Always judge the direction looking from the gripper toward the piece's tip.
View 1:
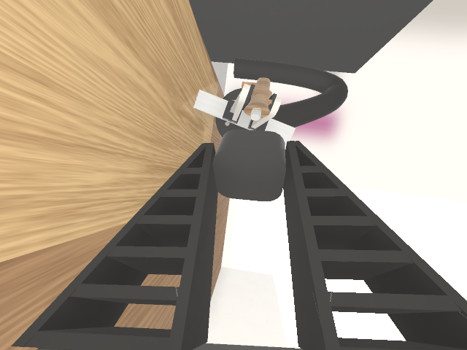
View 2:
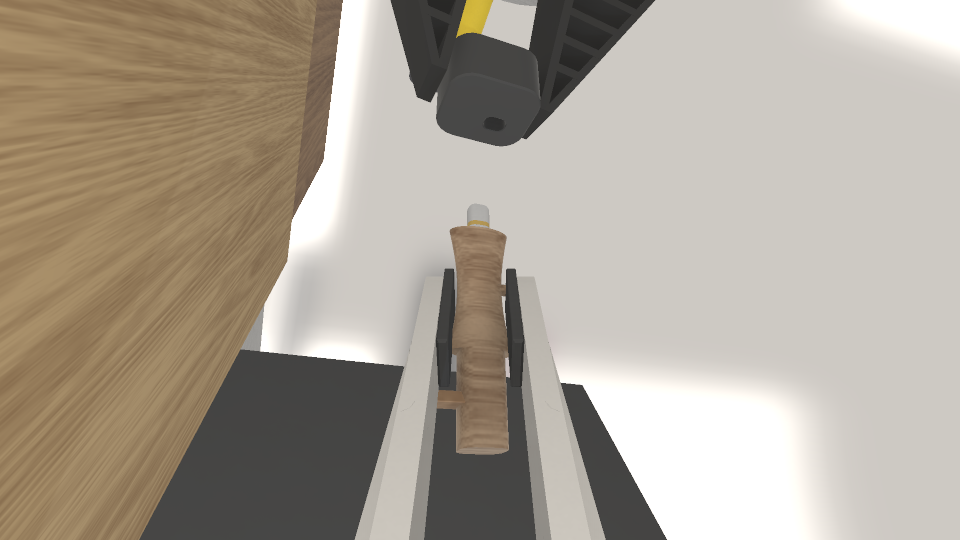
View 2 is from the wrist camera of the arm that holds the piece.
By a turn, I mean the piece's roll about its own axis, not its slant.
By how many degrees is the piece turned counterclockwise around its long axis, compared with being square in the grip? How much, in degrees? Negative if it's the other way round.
-18
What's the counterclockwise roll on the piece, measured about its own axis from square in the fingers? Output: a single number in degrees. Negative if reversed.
-18
